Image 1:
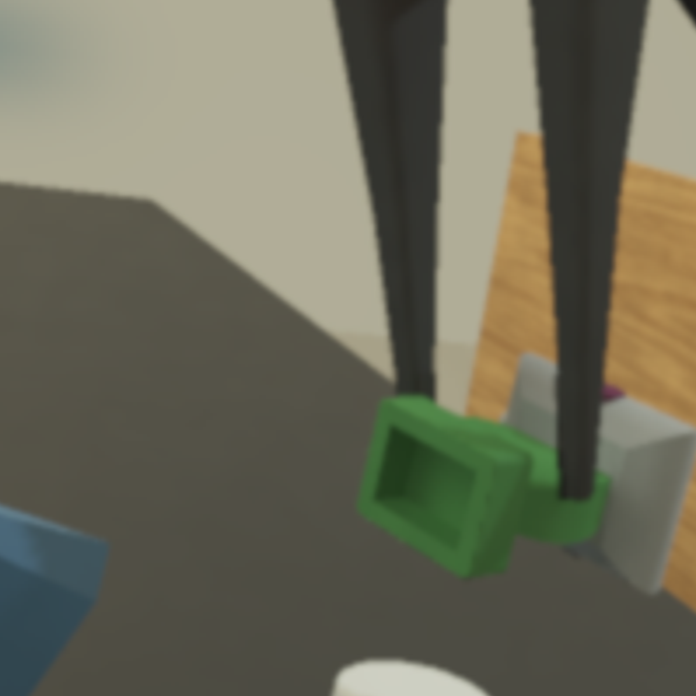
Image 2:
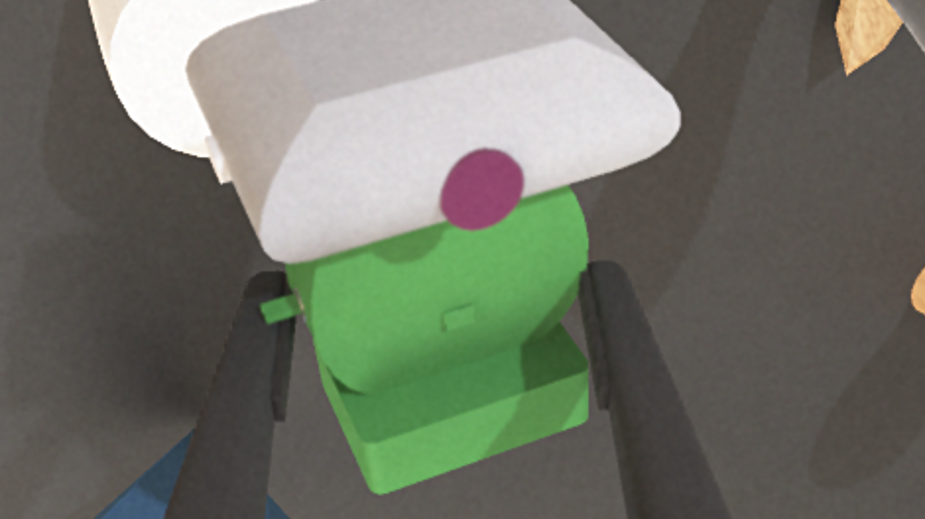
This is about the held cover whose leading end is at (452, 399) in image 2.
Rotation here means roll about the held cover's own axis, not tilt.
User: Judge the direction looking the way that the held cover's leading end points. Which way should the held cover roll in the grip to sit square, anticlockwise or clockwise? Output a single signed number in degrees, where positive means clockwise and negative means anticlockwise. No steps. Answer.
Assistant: 19.9

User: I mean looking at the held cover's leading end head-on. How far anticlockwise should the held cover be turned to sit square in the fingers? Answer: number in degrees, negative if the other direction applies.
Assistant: 19.9

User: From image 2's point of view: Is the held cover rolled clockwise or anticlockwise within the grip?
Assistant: anticlockwise

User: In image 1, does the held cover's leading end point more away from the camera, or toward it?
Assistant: toward
